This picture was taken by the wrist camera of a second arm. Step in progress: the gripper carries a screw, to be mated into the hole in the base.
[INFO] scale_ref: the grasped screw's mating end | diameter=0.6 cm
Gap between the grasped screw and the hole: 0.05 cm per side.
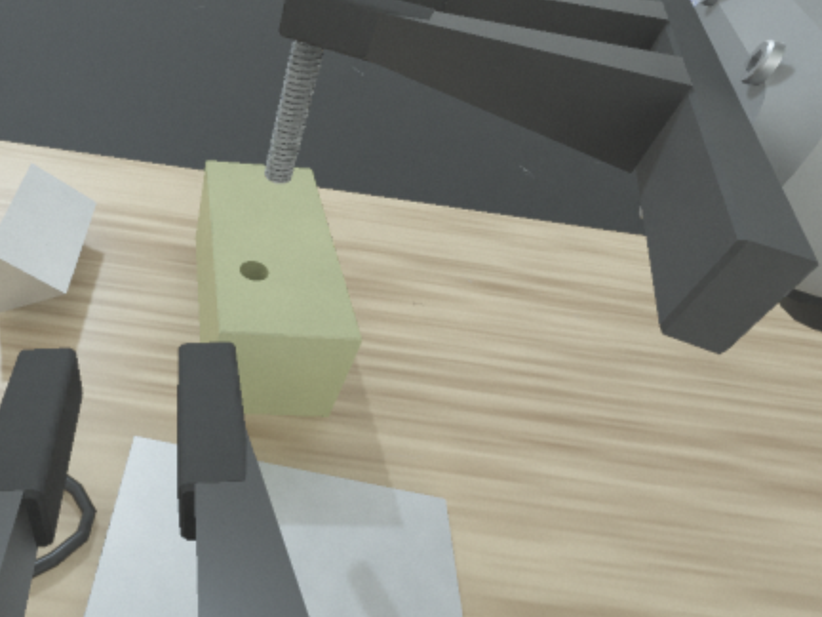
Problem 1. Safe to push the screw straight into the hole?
Yes. It's lined up and straight, so push it straight in.

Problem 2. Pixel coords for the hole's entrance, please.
(254, 270)

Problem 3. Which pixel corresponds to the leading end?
(277, 176)

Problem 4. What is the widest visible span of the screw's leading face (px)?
28 px

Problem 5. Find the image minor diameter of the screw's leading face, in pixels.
15 px

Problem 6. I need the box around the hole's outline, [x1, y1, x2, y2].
[239, 261, 268, 281]

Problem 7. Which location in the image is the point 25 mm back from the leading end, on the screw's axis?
(305, 59)

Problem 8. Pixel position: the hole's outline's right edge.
(268, 274)

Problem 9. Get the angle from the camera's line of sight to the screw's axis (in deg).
58°

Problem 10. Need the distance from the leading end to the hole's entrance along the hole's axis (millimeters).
27 mm

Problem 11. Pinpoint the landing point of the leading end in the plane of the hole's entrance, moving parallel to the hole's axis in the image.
(255, 271)
